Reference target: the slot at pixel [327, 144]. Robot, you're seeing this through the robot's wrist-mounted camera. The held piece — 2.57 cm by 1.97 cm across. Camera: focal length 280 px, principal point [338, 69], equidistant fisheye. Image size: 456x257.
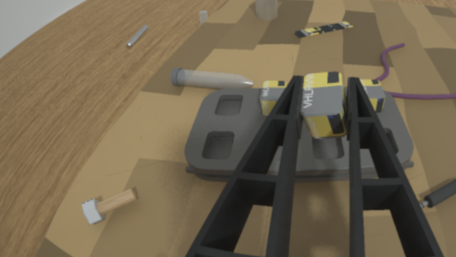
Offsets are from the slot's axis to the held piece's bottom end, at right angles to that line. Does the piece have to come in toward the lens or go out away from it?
out

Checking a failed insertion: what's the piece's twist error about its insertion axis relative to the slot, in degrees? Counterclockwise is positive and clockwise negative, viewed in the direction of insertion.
-7°

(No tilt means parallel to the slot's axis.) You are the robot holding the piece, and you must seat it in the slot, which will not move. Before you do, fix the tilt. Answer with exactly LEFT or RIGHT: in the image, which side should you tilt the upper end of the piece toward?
RIGHT

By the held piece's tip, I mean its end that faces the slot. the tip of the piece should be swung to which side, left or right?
left

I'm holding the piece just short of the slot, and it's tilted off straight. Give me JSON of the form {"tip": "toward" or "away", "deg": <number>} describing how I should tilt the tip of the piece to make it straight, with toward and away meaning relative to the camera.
{"tip": "toward", "deg": 17}
